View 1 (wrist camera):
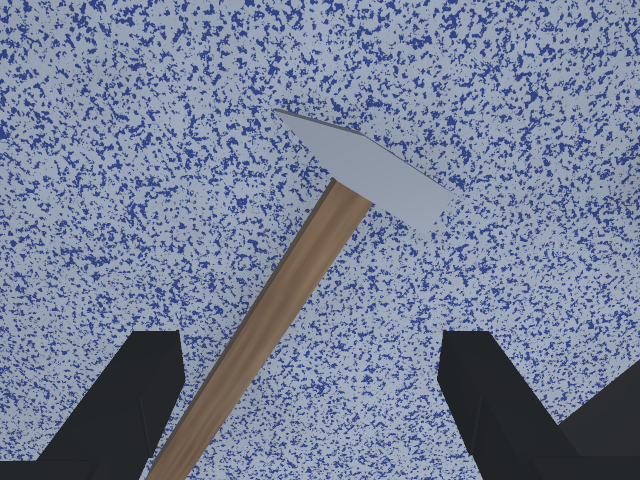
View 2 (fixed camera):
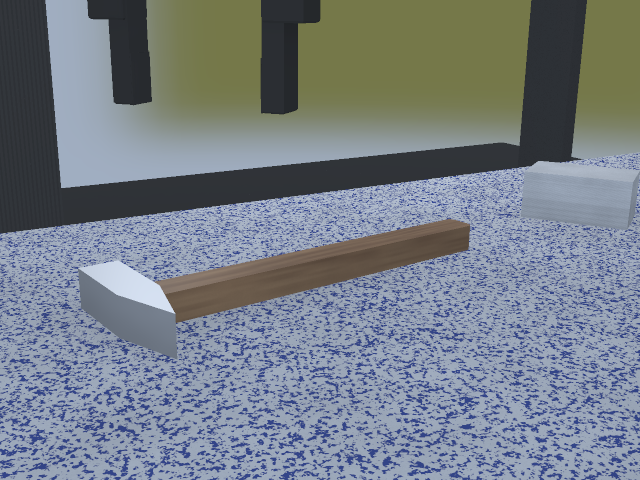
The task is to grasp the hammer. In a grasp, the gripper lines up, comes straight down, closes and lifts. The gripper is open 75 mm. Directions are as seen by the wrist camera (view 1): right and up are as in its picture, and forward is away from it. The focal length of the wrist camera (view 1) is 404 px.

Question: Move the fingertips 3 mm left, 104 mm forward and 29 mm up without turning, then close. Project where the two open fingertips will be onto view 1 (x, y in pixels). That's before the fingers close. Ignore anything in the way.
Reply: (242, 247) and (379, 247)

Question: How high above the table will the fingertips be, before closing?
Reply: 6 mm

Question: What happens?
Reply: It's held firmly, and lifts cleanly.

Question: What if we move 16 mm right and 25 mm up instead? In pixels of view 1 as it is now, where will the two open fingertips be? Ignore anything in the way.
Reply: (237, 268) and (493, 268)

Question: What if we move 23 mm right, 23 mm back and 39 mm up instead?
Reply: (248, 217) and (564, 218)
